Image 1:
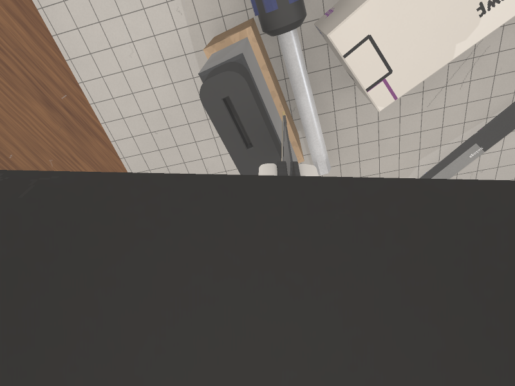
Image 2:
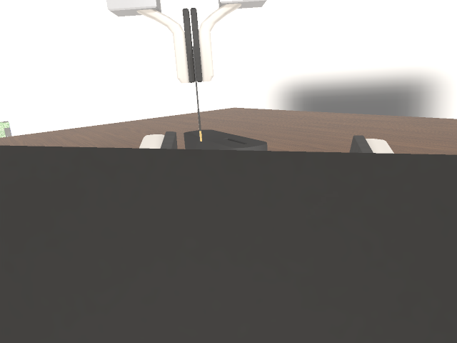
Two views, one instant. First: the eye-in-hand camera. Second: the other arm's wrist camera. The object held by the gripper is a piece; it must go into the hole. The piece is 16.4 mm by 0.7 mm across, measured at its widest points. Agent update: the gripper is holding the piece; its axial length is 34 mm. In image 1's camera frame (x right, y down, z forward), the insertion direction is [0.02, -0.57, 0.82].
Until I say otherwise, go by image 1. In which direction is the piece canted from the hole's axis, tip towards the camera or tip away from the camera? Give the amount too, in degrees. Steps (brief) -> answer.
Tip at x=283, y=137
10 mm back along its center line: x=284, y=150
If it were straight, that would be at x=284, y=152
The difference has a component of 2.1 px towards the camera
At about 3.22 px/mm, that's 2.1 / 3.22 = 0.7 mm
Its rear end leans asin(0.7 / 10) = 4° that way, so its tip points away from the camera
Final answer: away, 4 degrees
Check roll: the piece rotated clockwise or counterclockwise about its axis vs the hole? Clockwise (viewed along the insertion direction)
clockwise
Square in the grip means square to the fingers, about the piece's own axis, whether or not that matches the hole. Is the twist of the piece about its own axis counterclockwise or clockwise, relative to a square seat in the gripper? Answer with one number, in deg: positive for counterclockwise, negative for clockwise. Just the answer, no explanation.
+2
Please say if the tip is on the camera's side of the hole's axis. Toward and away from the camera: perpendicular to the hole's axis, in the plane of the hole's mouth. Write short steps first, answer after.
Image 1: tip at x=283, y=137, hole at x=238, y=124
Image 2: tip at x=200, y=136, hole at x=235, y=140
Let g be the gap along the axis, d the offset away from image 1's camera, and s the offset to the right in image 1
s ≈ 13.8 mm
In image 1 it looks 1.3 mm out along the axis: 0.38 g + 0.91 d - 0.17 s = 1.3
In image 2 it looks 2.6 mm out along the axis: 0.99 g + 0.17 d - 0.01 s = 2.6
Solving: g = 2.2 mm, d = 3.1 mm
Final answer: no
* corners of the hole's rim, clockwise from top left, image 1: x=222, y=99, x=228, y=97, x=252, y=147, x=247, y=149
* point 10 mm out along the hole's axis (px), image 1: x=235, y=138
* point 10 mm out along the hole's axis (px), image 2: x=234, y=115
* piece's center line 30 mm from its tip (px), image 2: x=194, y=59
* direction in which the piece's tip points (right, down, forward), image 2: [0.06, 0.95, 0.31]
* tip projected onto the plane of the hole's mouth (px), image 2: x=201, y=142
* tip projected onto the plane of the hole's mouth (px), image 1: x=282, y=134
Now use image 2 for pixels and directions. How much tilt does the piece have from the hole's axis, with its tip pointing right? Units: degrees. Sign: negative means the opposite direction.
-1
